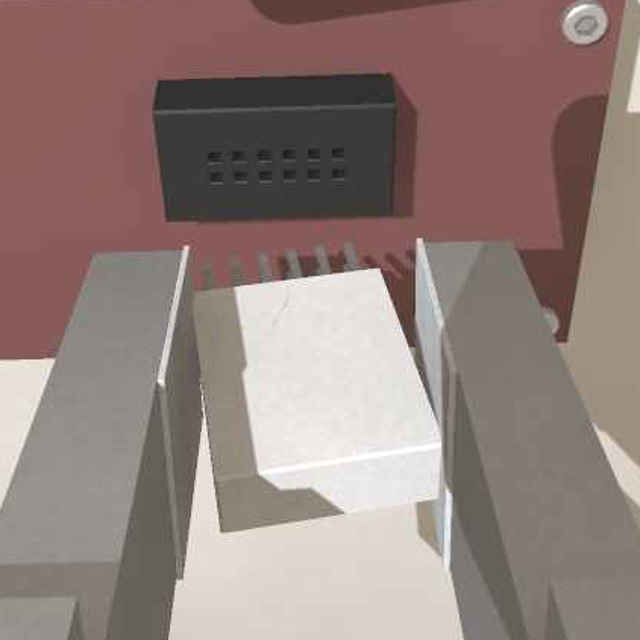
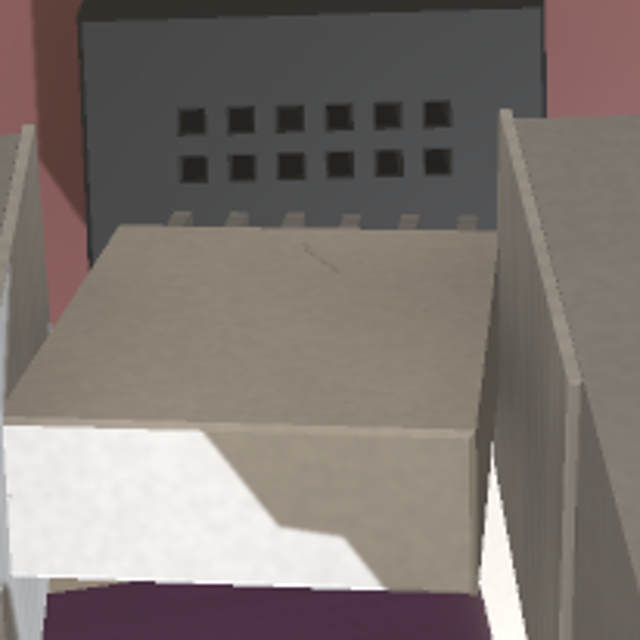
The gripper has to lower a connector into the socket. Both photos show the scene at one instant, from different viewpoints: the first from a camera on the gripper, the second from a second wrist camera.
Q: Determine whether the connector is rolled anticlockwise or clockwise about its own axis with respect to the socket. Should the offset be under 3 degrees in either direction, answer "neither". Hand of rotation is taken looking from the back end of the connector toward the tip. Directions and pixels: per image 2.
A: neither
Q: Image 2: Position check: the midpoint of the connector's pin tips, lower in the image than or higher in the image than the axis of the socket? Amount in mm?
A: 1 mm lower
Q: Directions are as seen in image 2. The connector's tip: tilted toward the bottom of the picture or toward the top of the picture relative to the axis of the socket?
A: Up
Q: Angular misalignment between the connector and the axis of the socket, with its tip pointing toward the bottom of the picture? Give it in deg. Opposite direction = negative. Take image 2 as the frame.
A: -2
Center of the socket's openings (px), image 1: (277, 166)
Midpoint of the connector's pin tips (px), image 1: (277, 265)
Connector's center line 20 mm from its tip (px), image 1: (304, 379)
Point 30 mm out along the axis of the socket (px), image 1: (277, 312)
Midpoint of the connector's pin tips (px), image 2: (325, 248)
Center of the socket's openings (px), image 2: (314, 141)
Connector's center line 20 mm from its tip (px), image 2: (280, 376)
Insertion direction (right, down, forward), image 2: [-0.01, -0.18, 0.98]
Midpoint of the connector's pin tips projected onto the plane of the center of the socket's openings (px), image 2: (314, 154)
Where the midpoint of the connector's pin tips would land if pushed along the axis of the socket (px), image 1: (277, 160)
